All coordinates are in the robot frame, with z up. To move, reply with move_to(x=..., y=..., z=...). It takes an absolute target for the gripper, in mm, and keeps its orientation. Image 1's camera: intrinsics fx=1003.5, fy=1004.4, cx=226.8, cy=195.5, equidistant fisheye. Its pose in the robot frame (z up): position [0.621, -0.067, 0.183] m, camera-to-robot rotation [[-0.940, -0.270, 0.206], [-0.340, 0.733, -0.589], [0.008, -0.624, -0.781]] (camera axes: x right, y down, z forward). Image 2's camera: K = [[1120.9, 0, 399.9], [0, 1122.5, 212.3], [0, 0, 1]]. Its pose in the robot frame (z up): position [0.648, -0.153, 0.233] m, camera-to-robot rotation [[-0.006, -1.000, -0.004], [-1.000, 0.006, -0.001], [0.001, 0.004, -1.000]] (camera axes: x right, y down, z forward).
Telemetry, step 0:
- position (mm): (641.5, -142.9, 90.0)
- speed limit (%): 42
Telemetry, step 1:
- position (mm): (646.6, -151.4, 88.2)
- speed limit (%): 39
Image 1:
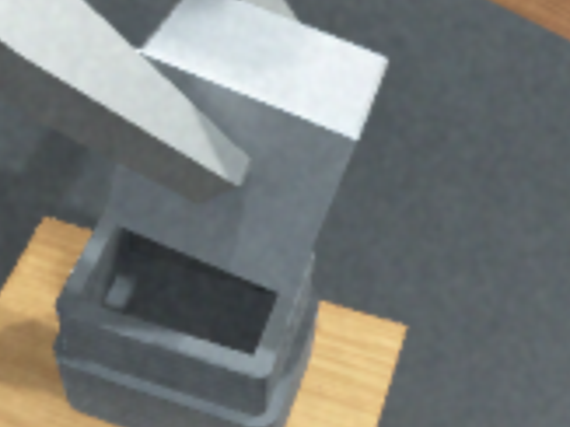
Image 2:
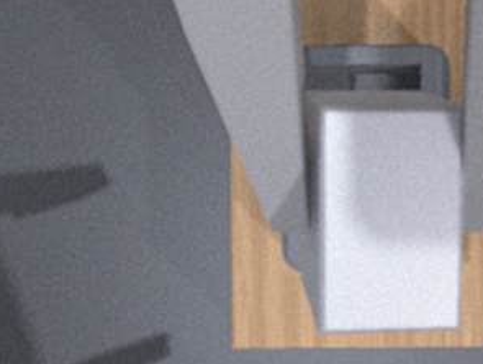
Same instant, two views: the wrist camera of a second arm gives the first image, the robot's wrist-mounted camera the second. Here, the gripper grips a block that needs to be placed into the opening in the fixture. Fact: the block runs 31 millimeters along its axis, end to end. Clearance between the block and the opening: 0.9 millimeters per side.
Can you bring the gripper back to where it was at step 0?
move_to(x=641.5, y=-142.9, z=90.0)

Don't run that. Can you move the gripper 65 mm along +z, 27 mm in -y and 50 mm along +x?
move_to(x=696.6, y=-178.4, z=153.2)

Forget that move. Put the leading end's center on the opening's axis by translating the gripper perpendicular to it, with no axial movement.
move_to(x=651.9, y=-151.4, z=88.2)
